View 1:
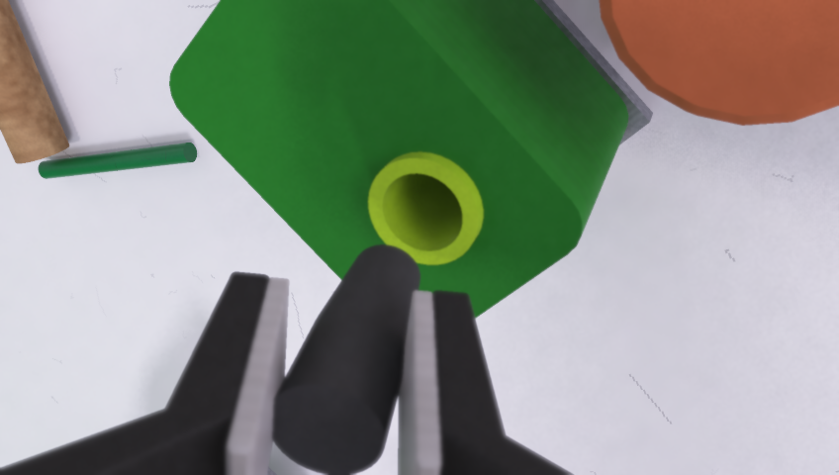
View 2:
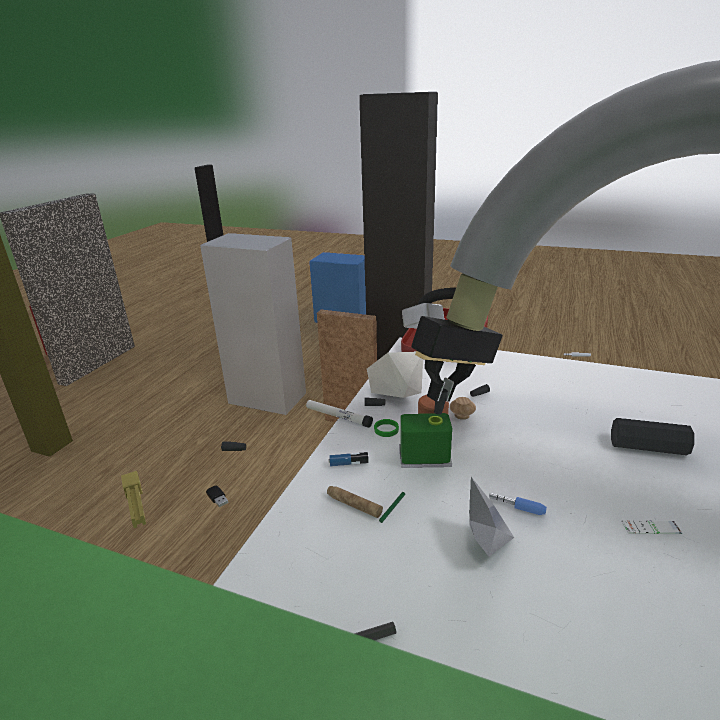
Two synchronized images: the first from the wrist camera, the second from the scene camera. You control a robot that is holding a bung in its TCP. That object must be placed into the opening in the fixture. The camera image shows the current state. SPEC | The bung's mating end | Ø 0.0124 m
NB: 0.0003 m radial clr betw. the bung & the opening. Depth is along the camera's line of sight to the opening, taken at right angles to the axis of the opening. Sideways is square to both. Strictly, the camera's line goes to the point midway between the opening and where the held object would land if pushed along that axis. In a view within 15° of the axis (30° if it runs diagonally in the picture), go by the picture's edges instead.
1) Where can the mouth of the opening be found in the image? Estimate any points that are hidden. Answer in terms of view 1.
[421, 213]

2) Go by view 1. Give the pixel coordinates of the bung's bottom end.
[386, 273]

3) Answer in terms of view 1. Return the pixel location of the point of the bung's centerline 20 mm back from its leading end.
[351, 364]

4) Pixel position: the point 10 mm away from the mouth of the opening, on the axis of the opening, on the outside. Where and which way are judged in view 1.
[397, 242]

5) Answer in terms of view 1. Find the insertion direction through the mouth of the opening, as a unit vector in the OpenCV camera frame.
[0.35, -0.45, 0.82]

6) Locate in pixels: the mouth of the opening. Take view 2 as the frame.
[435, 419]

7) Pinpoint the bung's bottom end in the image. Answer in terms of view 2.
[437, 412]

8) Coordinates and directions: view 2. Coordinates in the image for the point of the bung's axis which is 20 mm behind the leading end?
[440, 398]

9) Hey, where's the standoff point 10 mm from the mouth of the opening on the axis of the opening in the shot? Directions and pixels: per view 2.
[435, 413]

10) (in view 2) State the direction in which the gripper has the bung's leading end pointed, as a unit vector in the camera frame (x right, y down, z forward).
[-0.13, 0.92, 0.37]

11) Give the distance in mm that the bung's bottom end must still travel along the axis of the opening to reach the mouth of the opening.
12 mm

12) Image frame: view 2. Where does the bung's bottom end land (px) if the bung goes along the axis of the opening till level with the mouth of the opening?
[437, 421]

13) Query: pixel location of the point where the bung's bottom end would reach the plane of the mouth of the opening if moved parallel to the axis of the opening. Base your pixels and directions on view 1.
[418, 234]

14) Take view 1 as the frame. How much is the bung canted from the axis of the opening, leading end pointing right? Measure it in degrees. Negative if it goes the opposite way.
-10.0

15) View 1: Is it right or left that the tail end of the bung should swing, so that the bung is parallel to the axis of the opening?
Left

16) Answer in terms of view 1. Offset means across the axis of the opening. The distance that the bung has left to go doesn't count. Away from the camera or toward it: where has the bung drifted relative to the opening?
Away from it

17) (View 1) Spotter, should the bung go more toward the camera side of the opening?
Yes

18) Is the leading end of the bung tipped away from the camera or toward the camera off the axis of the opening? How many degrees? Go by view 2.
7.0 degrees toward
